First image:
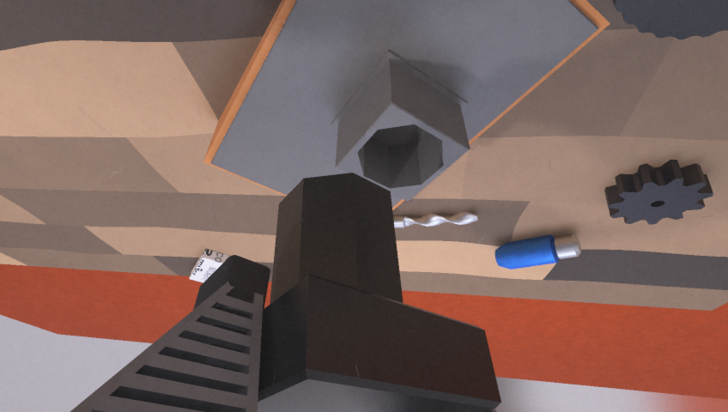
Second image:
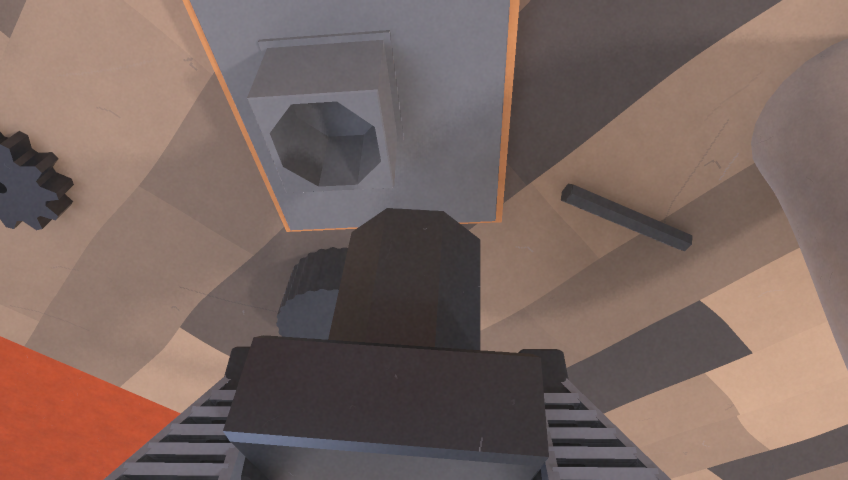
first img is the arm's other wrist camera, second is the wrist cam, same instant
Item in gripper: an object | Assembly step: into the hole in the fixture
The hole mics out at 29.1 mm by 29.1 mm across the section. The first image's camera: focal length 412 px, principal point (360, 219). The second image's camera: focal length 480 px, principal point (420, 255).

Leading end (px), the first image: (337, 208)
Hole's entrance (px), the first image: (401, 159)
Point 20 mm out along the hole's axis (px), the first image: (404, 202)
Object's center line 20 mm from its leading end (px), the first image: (338, 274)
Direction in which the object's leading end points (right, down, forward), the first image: [-0.05, -0.81, 0.59]
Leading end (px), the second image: (416, 249)
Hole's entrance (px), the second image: (326, 147)
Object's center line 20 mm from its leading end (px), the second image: (408, 324)
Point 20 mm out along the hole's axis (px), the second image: (316, 198)
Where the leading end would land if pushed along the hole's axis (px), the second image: (418, 148)
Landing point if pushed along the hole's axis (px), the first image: (342, 122)

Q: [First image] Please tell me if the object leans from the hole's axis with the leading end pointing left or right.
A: Left

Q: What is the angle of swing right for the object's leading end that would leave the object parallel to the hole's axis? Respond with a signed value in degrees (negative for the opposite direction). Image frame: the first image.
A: 3

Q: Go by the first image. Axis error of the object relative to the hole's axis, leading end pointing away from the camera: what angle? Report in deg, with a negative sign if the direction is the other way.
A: -2

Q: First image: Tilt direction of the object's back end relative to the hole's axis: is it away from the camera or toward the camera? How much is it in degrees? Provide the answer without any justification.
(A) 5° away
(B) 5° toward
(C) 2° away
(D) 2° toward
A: C

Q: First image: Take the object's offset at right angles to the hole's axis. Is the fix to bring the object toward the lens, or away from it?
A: Away from the lens, 16.7 mm.
